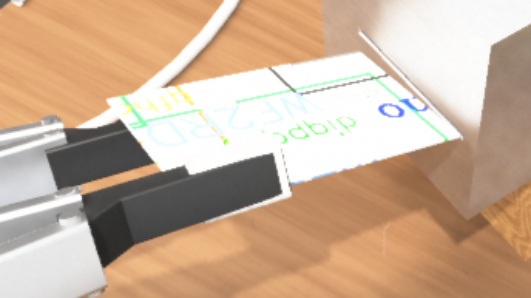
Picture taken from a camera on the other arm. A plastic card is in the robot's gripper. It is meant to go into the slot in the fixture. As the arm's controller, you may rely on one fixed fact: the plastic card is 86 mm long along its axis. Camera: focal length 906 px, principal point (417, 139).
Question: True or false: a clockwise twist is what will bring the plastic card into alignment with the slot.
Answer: True
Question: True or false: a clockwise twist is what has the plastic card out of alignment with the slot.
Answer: False
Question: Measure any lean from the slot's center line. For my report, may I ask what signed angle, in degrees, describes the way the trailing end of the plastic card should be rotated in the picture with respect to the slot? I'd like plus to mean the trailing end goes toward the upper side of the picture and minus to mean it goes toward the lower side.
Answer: -13°
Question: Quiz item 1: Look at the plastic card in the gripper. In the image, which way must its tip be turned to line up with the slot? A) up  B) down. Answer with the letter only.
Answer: A
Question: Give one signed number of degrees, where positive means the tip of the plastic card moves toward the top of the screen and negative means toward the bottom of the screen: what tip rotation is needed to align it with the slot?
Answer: 13
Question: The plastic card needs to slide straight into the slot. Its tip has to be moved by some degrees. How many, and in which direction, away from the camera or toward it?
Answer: 14 degrees, toward the camera.
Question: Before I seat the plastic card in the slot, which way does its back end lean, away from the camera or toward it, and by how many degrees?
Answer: Toward the camera, by 14 degrees.
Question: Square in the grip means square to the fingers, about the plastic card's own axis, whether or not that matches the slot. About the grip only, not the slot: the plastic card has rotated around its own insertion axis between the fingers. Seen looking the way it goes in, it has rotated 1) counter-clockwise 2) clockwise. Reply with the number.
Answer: 2
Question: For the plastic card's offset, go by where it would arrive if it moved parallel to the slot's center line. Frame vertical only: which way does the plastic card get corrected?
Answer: Toward the top
